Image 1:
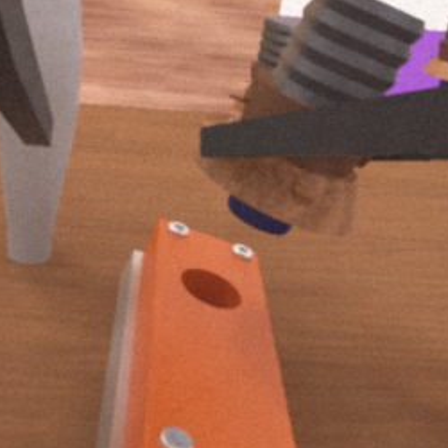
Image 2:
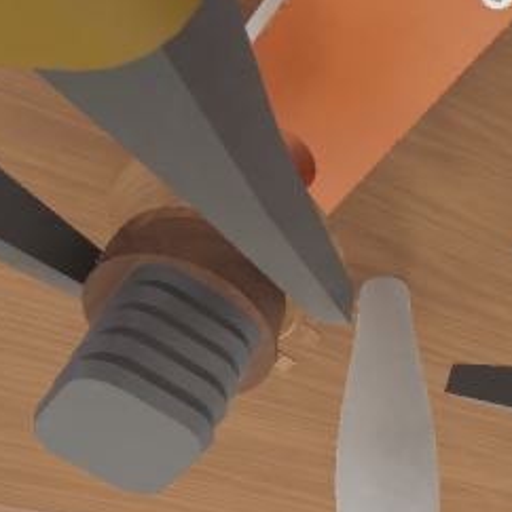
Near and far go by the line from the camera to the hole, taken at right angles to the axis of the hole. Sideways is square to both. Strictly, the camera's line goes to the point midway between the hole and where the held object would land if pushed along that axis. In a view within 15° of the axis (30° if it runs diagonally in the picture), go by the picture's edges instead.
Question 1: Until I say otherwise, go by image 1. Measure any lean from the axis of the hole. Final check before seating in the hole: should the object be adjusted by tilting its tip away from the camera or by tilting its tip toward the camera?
It should be adjusted by tilting its tip 2° away from the camera.
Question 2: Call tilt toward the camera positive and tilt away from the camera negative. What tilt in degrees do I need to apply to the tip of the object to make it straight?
-2°
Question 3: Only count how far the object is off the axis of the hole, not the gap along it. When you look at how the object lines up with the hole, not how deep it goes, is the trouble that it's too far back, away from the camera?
No
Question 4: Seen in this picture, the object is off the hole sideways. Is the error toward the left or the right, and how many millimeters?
Toward the right, 2.3 mm
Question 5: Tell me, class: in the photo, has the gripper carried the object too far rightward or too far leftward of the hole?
It has carried it too far rightward.
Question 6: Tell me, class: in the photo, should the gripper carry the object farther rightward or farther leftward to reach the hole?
It should carry it farther leftward.
